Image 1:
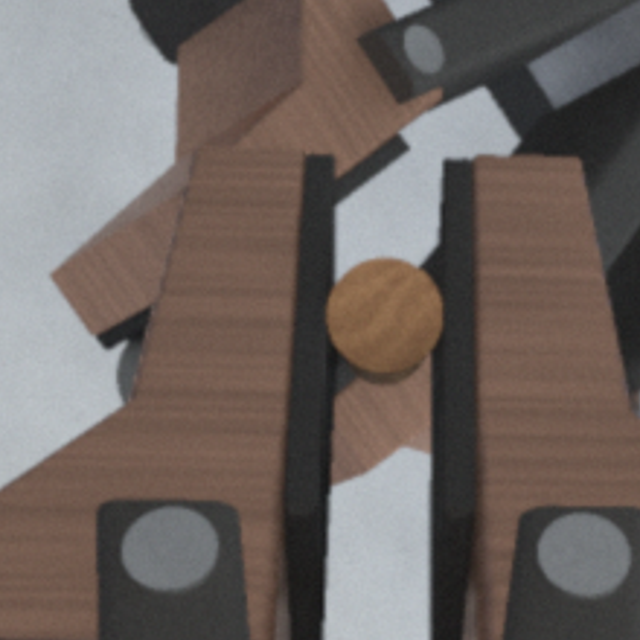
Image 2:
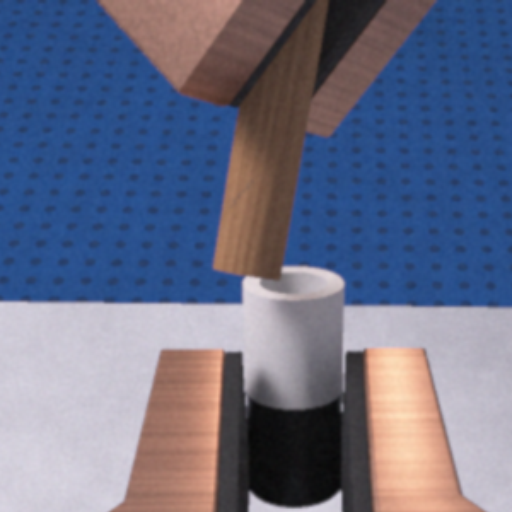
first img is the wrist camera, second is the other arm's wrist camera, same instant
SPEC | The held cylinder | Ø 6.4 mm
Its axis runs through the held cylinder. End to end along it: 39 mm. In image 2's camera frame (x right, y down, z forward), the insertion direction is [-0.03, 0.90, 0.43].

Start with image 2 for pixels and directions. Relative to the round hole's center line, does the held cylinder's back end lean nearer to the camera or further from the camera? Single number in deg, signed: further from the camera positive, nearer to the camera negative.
15
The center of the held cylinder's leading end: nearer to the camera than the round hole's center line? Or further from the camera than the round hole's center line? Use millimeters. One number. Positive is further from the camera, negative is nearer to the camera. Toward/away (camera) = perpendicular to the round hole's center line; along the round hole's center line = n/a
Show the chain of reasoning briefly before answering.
Image 2: leading end at (246, 274), round hole at (293, 282)
Image 1: leading end at (384, 344), round hole at (243, 367)
Let g be the gap along the axis, d the offset away from image 2's camera, and s the offset to the right in image 2
s ≈ -4.5 mm
In image 2 it looks 0.8 mm out along the axis: 0.94 g + 0.33 d + 0.01 s = 0.8
In image 1 it looks 10.7 mm out along the axis: 0.25 g - 0.85 d - 0.47 s = 10.7
Solving: g = 4.0 mm, d = -8.9 mm
Answer: -8.9
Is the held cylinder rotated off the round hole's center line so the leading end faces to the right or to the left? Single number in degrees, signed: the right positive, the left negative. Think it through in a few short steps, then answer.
Leading end at (246, 274)
20 mm back along its center line: (283, 56)
If it were straight, that would be at (240, 51)
The difference has a component of 42.3 px to the right
At about 11.39 px/mm, that's 42.3 / 11.39 = 3.7 mm
Its back end leans asin(3.7 / 20) = 11° that way, so its leading end points to the left
Answer: -11
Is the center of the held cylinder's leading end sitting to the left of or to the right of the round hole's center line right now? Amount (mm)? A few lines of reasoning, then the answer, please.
Leading end at (246, 274), round hole at (293, 282)
Gap along the axis ≈ 4.0 mm
Pushed straight in, it lands at (248, 313)
Its miss has a component of 46.0 px to the left
Scale that way ≈ 10.12 px/mm
Offset = 46.0 / 10.12 = 4.5 mm
Answer: 4.5 mm left
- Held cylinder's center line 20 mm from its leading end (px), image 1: (384, 331)
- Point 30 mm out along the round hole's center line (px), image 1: (365, 351)
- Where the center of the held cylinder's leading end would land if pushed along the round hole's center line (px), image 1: (368, 346)
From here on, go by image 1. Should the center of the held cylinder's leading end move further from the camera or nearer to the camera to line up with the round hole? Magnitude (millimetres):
10.0 mm nearer
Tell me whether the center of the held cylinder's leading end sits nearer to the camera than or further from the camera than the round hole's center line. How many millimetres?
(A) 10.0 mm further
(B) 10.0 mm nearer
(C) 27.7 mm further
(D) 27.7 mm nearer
A
